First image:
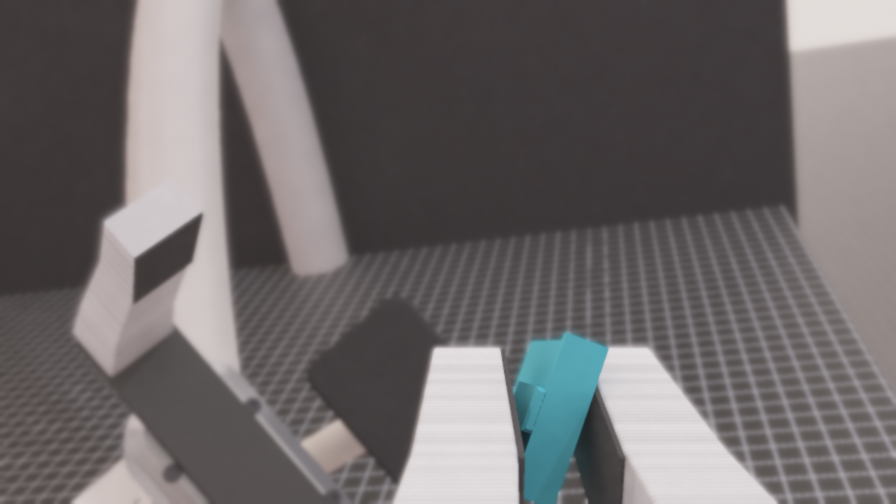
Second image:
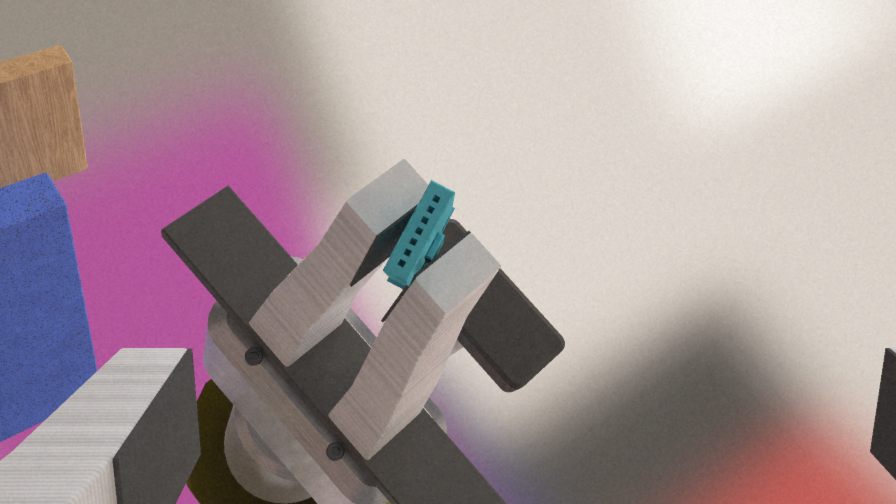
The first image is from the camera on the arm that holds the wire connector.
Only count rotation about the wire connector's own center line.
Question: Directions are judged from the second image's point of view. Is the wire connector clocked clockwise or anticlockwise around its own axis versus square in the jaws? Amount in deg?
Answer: Anticlockwise, 20 degrees
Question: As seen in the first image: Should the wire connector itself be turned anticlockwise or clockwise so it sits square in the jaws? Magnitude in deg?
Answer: Anticlockwise, 20 degrees
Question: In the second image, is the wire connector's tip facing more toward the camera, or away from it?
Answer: Toward
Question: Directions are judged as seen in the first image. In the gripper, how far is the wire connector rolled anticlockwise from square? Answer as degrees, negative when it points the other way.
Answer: -20
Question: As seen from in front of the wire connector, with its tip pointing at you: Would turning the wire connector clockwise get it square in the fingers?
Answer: Yes
